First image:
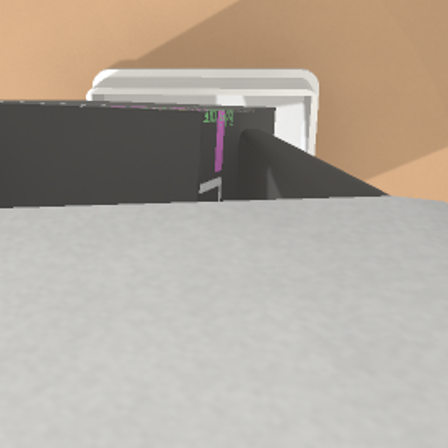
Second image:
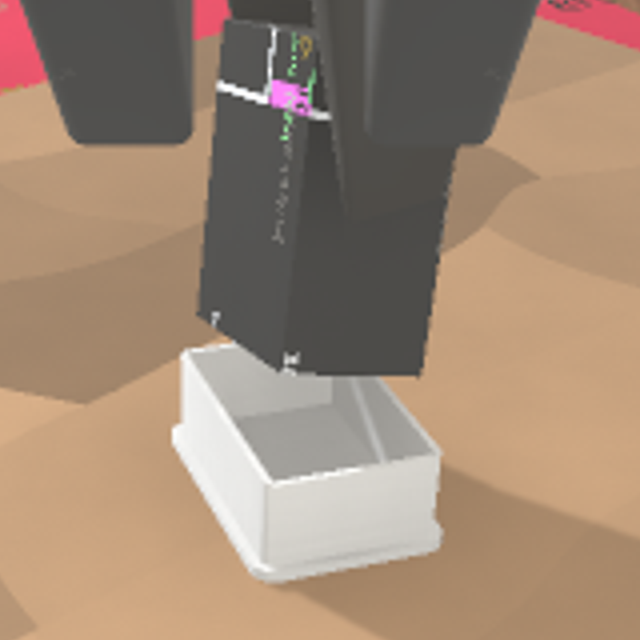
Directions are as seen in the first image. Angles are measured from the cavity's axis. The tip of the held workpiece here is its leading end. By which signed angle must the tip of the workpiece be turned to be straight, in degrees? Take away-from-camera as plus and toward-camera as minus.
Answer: -6.5°
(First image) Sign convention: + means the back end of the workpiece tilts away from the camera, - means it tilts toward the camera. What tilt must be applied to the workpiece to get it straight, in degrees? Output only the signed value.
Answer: +6.5
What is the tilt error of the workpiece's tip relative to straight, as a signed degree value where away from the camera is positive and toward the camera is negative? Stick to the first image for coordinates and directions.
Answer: +6.5°
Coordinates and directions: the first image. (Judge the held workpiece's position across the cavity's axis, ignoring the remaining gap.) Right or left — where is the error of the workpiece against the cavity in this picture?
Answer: Left
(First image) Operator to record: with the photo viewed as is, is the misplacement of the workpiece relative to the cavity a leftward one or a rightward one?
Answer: Leftward
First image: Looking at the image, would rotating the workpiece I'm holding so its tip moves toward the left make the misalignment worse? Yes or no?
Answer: No
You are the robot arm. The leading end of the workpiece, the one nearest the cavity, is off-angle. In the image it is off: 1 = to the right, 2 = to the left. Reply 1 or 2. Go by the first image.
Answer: 1
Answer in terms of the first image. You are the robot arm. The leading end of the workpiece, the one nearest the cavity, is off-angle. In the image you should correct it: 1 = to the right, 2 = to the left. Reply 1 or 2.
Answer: 2
